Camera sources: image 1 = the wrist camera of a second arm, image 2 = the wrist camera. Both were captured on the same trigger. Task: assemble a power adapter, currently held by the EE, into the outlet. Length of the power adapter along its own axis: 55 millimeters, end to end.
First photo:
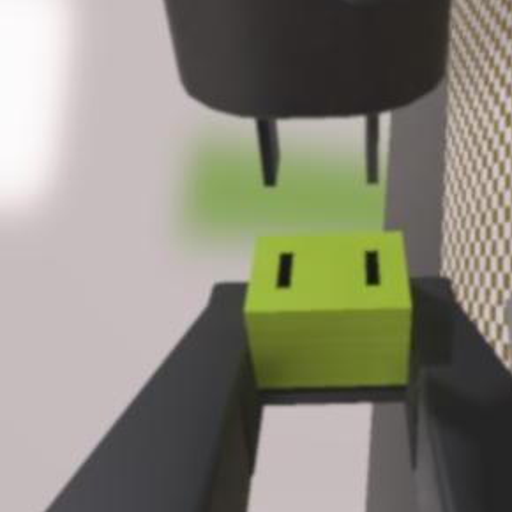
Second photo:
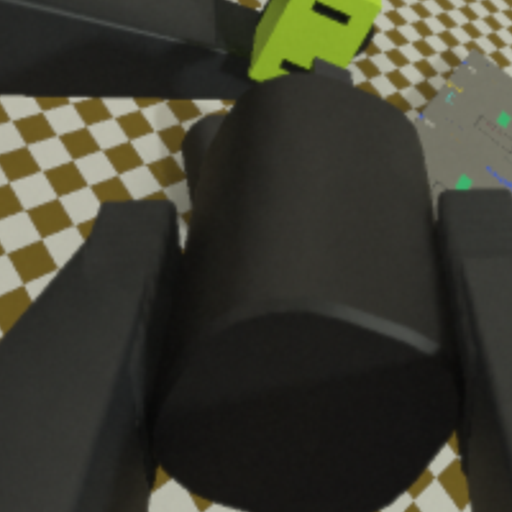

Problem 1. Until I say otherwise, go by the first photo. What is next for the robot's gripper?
It's lined up and straight, so push it straight in.

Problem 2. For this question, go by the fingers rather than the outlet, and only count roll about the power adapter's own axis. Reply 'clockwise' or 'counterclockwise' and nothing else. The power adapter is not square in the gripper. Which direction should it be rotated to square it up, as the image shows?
counterclockwise

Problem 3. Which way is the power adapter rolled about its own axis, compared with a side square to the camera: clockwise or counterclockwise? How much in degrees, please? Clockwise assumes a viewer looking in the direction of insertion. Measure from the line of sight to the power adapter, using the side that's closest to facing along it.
3.5 degrees clockwise
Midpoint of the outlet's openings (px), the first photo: (328, 268)
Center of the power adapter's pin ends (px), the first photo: (322, 172)
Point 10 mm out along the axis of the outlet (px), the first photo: (325, 217)
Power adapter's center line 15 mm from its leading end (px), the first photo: (316, 68)
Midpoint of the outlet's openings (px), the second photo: (314, 42)
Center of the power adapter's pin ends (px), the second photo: (312, 98)
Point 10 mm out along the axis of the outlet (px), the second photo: (314, 72)
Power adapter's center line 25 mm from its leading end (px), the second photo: (310, 208)
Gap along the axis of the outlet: 1.8 cm
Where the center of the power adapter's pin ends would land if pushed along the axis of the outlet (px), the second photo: (313, 41)
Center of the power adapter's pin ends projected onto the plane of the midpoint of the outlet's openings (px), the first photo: (327, 269)
